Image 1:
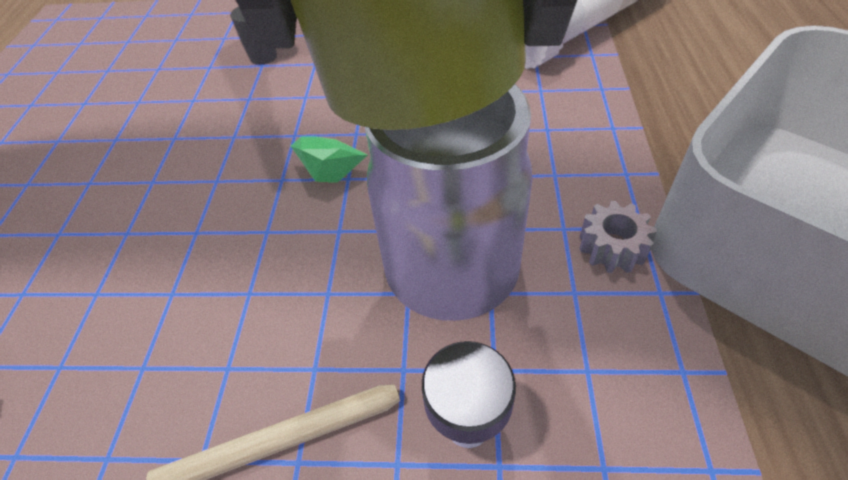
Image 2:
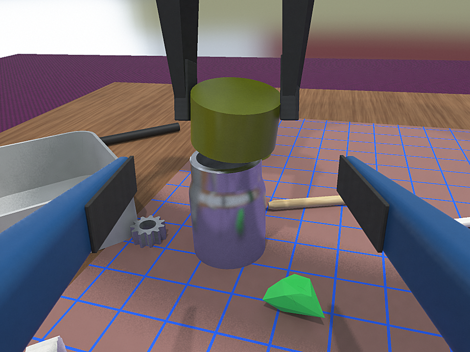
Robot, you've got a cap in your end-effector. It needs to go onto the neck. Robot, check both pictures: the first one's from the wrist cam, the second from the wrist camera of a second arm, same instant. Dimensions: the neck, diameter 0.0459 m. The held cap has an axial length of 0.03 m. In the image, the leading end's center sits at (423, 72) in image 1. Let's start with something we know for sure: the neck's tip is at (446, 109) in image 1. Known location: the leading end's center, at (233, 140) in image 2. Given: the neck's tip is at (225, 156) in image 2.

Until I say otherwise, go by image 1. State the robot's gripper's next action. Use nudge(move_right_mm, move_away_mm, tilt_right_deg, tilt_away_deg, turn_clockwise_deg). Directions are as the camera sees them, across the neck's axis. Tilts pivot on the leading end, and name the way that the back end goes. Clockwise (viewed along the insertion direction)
nudge(5.6, -0.8, 7, -7, 0)
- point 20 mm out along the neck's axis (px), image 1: (444, 42)
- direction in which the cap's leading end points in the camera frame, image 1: [0.18, 0.70, 0.69]
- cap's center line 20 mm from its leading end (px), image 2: (235, 110)
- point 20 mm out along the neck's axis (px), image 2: (224, 126)
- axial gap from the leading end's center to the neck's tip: 11.6 mm
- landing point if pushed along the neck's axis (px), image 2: (233, 157)
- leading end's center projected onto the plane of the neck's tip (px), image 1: (426, 108)
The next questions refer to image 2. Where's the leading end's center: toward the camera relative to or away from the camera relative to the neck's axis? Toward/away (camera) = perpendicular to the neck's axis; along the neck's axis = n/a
toward
